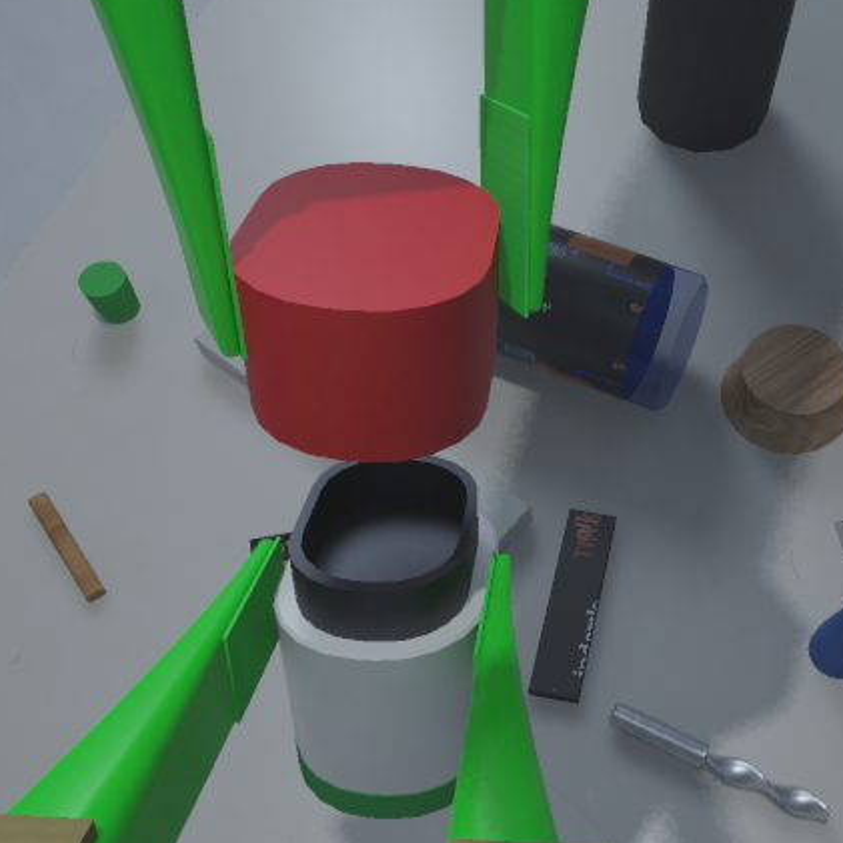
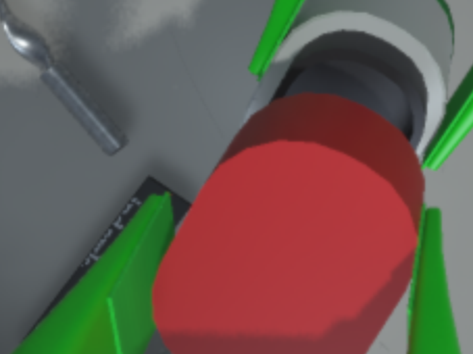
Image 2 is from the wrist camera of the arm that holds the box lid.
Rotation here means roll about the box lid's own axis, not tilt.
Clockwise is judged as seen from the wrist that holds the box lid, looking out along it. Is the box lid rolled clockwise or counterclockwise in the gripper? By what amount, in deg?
29° clockwise
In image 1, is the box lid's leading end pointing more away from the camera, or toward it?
Away
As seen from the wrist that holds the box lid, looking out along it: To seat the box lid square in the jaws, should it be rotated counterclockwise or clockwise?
Counterclockwise
